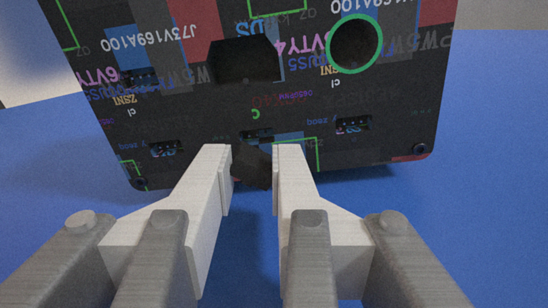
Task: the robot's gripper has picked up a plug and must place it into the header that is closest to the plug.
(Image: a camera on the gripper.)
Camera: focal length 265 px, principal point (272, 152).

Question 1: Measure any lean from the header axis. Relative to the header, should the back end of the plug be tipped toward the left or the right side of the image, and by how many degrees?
Toward the left side, 3 degrees

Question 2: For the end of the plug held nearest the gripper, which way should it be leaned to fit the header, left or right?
left

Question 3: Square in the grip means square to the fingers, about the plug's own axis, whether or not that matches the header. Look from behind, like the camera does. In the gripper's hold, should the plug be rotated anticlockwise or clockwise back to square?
It should be rotated anticlockwise by 30 degrees.

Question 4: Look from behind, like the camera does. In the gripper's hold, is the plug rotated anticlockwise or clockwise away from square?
It's rotated clockwise by 30 degrees.

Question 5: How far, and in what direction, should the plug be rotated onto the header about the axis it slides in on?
39 degrees counterclockwise

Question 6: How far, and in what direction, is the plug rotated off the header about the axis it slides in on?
39 degrees clockwise

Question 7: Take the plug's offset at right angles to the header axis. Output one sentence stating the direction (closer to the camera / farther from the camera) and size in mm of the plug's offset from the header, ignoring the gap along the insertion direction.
The plug is 3 mm farther from the camera.
